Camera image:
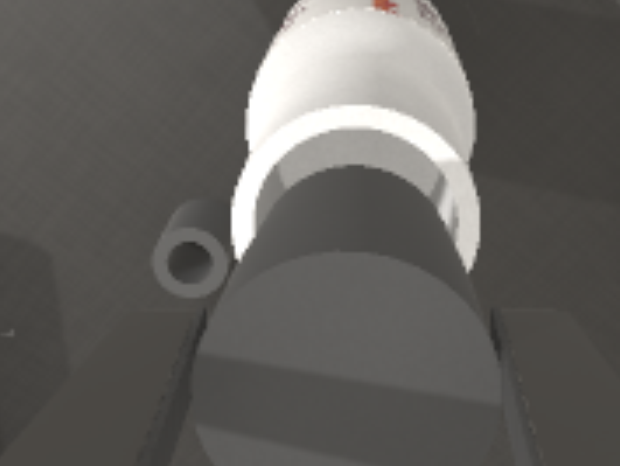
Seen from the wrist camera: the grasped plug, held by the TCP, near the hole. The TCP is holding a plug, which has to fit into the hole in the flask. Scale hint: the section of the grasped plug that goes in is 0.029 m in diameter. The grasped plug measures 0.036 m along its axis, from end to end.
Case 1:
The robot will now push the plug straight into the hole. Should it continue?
Yes. It's lined up and straight, so slide it straight in.
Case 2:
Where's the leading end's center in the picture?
(354, 258)
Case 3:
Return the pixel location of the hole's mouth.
(355, 226)
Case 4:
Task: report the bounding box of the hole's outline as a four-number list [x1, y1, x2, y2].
[254, 127, 457, 319]
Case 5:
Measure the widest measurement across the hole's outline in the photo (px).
205
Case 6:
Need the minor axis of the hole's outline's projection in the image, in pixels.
191
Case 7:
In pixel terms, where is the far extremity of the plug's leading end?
(349, 346)
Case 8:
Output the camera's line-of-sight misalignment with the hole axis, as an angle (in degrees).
21
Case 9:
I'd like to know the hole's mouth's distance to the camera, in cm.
15.0 cm
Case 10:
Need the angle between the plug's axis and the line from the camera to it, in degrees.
22
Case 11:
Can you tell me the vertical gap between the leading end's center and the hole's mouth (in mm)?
12
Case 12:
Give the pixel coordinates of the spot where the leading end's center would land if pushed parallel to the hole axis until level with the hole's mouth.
(355, 226)
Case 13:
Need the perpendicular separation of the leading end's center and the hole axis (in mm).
0
